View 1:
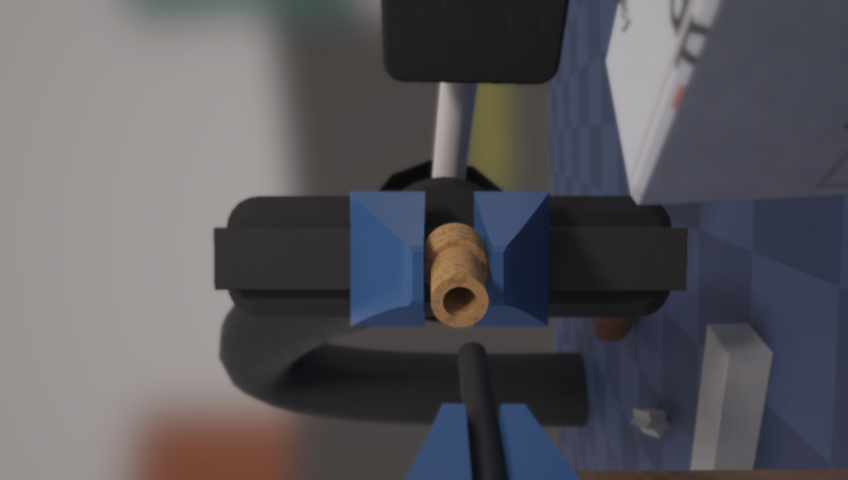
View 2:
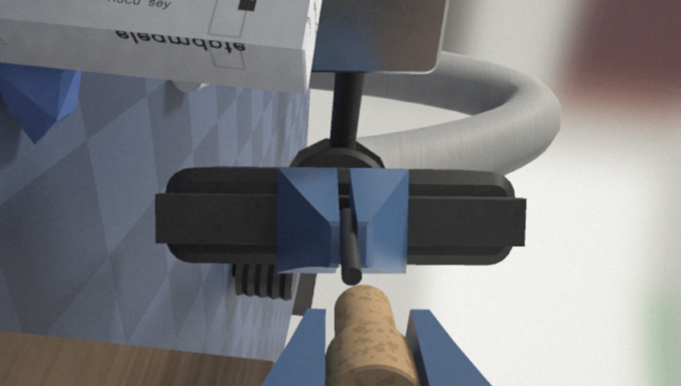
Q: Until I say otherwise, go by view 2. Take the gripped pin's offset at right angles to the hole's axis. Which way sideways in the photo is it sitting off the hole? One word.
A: left
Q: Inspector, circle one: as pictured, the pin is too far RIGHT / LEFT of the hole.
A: Left
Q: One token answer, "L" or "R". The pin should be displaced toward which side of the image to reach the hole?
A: R
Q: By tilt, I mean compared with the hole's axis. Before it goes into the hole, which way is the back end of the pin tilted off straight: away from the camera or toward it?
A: The back end is tilted 2.1° toward the camera.
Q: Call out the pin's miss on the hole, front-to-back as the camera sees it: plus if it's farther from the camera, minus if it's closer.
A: +1.2 mm
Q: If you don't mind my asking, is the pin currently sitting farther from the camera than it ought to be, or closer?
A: farther
